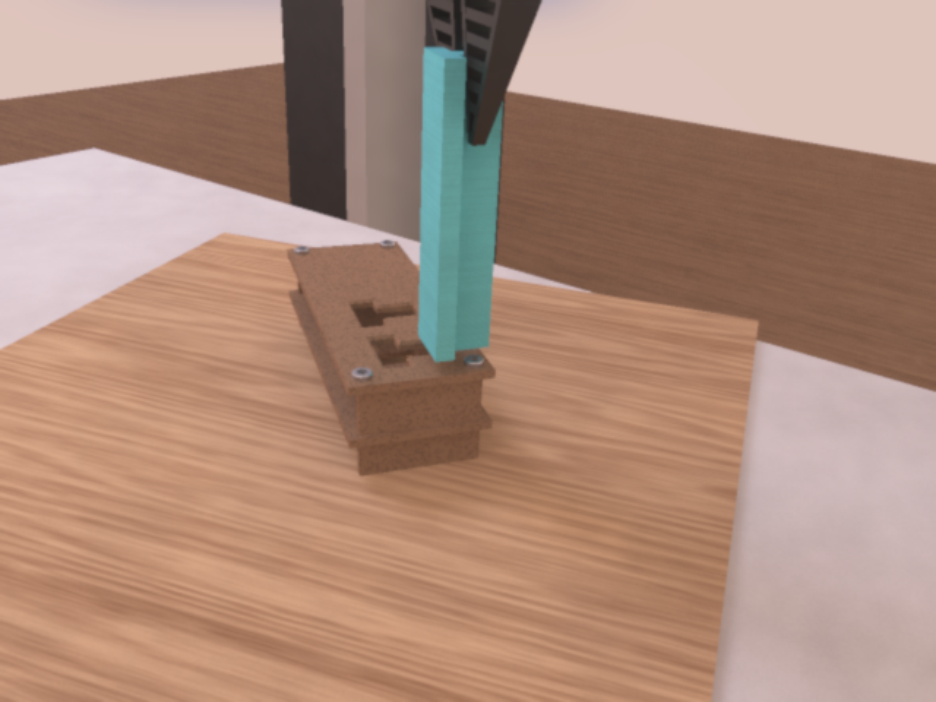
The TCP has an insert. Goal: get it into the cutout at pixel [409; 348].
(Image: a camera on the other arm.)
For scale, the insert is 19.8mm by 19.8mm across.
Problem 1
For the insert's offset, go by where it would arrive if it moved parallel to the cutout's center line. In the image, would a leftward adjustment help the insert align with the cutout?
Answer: Yes

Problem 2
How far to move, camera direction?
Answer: 5.3 mm away from the camera.
